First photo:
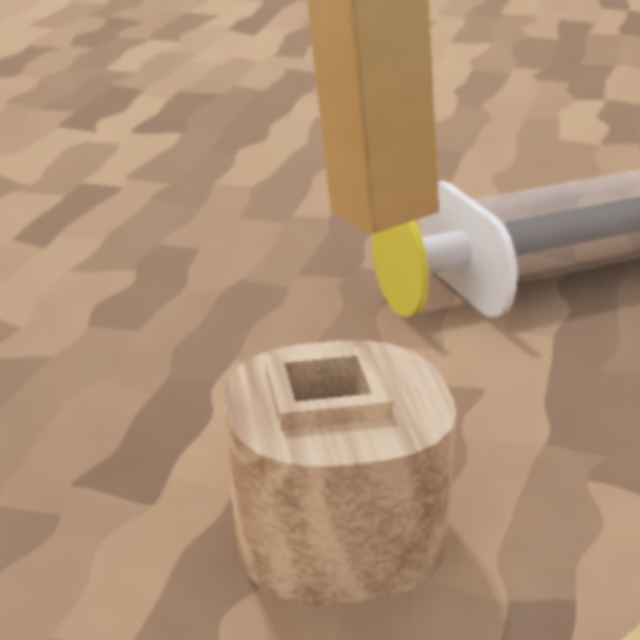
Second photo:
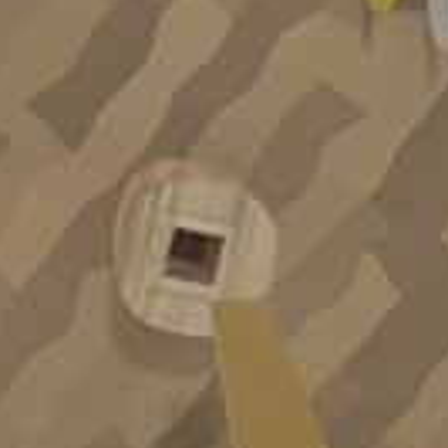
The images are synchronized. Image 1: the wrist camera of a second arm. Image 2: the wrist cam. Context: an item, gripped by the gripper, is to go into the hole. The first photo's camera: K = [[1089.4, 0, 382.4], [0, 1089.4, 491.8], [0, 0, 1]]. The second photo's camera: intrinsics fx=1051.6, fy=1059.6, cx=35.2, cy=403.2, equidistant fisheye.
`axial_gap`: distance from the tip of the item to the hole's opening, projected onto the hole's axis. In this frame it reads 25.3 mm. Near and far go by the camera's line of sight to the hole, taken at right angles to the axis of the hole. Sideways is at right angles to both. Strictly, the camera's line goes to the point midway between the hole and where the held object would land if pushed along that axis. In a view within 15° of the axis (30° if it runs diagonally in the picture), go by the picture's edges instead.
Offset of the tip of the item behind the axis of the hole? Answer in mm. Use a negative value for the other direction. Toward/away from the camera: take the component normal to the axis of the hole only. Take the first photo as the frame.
-2.9

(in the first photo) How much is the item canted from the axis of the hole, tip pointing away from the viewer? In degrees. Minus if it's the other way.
-1

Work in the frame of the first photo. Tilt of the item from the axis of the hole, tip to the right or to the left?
Right

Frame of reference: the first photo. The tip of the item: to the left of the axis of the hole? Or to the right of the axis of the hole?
Right

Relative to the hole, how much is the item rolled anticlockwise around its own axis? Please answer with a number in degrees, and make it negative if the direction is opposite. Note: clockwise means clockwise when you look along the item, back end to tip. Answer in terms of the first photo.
20

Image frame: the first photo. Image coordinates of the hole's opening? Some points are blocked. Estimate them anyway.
(327, 377)

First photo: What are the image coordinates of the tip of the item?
(384, 211)

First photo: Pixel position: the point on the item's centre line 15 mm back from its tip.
(374, 84)

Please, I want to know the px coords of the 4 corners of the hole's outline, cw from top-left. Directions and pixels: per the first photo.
(283, 362), (356, 355), (372, 394), (295, 402)

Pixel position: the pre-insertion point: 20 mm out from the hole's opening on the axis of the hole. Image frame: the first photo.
(325, 241)

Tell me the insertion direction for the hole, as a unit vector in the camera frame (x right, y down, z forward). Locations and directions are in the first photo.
[-0.02, 0.80, 0.60]

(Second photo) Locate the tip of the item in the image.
(241, 327)

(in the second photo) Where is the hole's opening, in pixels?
(194, 257)

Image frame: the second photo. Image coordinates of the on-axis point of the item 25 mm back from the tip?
(255, 373)

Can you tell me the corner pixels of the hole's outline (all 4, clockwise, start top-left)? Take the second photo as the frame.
(174, 226), (226, 237), (213, 287), (162, 277)

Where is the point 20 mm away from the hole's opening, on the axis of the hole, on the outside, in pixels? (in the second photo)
(207, 287)

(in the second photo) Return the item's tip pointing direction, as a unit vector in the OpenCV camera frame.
[0.10, -0.35, 0.93]

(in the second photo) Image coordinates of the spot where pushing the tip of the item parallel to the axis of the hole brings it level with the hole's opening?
(221, 284)

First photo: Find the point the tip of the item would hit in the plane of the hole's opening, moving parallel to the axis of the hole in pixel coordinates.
(380, 389)

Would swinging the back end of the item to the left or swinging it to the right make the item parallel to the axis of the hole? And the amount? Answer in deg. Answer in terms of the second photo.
3 degrees right

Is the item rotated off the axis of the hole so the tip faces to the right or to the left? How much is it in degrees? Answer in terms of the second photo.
3 degrees right
